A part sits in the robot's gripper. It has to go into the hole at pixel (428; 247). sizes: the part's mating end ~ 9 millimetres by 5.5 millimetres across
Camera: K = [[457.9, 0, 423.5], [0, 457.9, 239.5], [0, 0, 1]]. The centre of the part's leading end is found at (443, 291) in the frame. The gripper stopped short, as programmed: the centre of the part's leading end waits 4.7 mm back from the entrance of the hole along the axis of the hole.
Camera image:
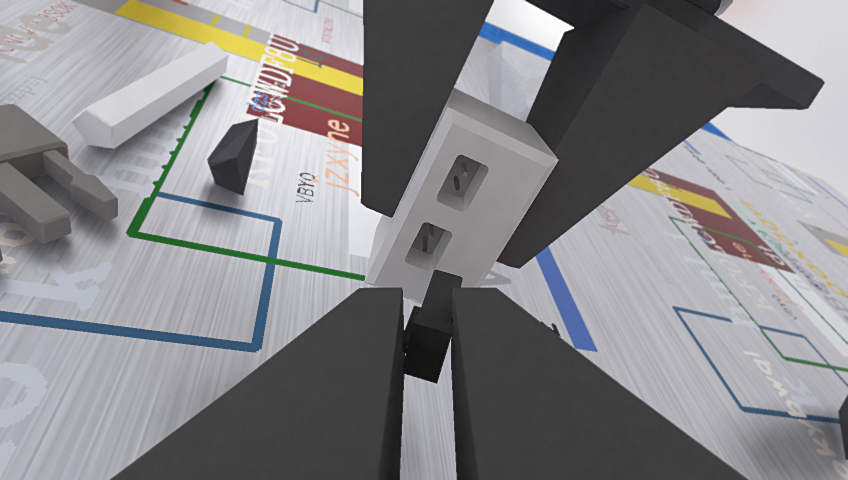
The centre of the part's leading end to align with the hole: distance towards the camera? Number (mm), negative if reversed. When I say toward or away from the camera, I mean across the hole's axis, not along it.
7
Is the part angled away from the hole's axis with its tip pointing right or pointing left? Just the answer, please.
right
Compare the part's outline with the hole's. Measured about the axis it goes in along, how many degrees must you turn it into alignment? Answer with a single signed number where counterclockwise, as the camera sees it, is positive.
-13.1 degrees
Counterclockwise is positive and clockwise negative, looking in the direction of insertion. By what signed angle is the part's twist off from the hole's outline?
+13.1°
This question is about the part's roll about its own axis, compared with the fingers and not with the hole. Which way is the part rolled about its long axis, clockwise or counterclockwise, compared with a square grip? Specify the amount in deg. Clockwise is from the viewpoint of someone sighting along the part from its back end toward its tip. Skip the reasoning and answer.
clockwise, 12.1 deg
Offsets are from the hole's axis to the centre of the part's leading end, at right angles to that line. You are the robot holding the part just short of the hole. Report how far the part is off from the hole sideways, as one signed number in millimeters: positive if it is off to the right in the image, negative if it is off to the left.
+3 mm
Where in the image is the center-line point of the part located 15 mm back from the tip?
(428, 343)
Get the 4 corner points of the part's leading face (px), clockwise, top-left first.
(434, 268), (463, 276), (452, 314), (424, 306)
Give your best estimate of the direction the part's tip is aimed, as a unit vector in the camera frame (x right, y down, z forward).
[0.20, -0.45, 0.87]
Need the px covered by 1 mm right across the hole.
5.3
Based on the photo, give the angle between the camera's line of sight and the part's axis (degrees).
34.7 deg
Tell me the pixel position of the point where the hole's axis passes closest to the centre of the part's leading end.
(428, 260)
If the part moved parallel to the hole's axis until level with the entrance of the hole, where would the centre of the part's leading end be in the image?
(442, 278)
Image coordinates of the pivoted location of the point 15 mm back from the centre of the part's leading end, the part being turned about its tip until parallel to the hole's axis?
(446, 346)
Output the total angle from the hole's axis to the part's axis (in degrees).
11.0 deg
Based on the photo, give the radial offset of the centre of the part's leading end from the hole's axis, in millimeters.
7 mm
